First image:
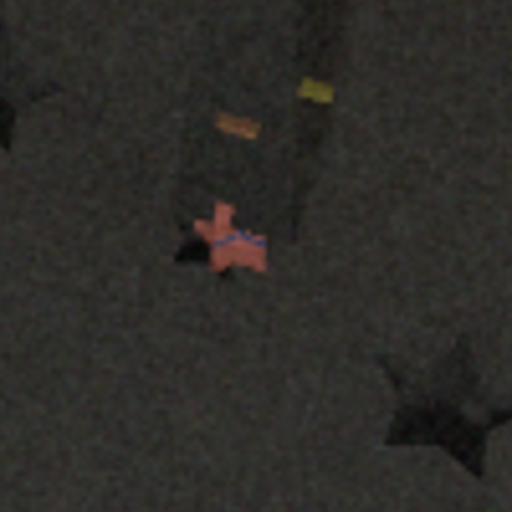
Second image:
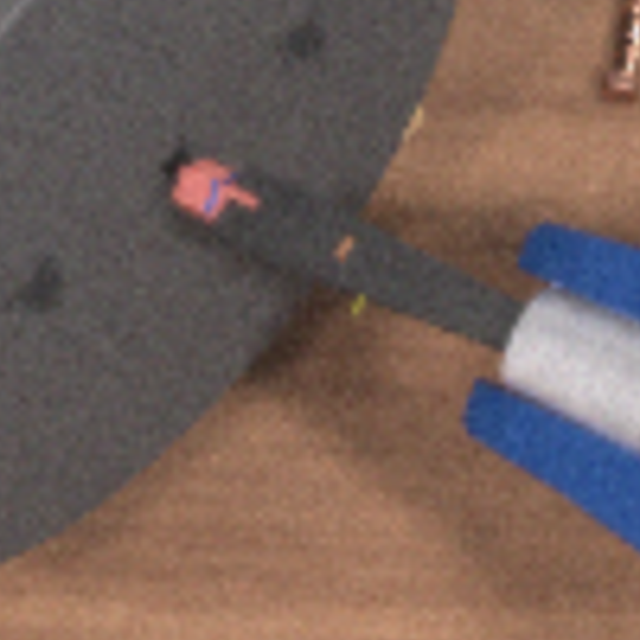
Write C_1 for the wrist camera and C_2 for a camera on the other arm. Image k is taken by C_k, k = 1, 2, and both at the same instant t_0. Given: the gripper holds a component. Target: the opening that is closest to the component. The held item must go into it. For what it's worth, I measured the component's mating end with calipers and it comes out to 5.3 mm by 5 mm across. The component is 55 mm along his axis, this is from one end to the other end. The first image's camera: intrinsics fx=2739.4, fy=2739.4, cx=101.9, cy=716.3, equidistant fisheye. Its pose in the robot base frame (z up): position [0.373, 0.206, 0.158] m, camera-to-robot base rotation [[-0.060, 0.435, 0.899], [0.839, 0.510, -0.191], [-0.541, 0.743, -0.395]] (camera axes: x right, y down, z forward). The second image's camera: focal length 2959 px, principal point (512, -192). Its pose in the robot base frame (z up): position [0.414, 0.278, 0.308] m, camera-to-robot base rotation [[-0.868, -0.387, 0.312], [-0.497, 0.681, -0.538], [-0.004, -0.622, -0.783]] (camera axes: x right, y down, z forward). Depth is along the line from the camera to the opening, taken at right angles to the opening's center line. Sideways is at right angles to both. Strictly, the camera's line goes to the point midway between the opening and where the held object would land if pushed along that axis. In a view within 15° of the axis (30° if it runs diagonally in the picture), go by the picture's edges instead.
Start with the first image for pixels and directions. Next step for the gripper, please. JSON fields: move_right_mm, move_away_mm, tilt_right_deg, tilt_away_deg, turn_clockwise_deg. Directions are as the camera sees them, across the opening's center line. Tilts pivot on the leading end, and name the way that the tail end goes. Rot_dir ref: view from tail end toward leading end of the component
{"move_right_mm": -1.5, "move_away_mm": 1.3, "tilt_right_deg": 9, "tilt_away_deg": 10, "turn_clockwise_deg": 17}
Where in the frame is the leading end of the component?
(236, 242)
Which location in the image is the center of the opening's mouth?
(212, 239)
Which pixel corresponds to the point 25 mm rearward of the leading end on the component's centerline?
(251, 53)
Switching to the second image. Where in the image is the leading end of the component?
(188, 182)
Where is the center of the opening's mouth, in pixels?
(179, 160)
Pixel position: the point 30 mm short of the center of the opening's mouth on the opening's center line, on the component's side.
(411, 335)
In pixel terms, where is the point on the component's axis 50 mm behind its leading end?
(627, 378)
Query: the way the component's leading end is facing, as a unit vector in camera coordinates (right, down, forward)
[-0.83, -0.29, 0.48]
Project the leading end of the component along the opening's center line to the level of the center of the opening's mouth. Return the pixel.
(165, 165)
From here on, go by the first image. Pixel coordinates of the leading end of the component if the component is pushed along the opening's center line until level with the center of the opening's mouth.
(225, 264)
